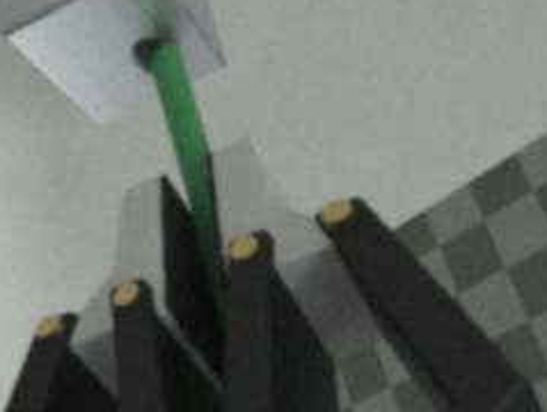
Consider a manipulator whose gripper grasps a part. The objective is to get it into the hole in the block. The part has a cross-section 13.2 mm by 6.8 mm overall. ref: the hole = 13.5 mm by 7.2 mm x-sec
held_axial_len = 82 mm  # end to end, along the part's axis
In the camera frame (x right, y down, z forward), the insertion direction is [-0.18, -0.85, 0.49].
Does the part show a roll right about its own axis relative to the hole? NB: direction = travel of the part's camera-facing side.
yes

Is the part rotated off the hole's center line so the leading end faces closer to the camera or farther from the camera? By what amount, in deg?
0°

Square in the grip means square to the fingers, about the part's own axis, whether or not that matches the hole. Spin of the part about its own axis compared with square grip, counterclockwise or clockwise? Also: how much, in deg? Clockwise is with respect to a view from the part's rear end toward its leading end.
clockwise, 24°
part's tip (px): [167, 65]
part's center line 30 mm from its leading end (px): [200, 180]
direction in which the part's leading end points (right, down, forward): [-0.20, -0.85, 0.49]
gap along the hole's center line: 2.4 mm
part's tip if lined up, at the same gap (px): [157, 66]
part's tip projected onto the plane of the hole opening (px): [165, 56]
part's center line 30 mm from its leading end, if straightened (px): [197, 182]
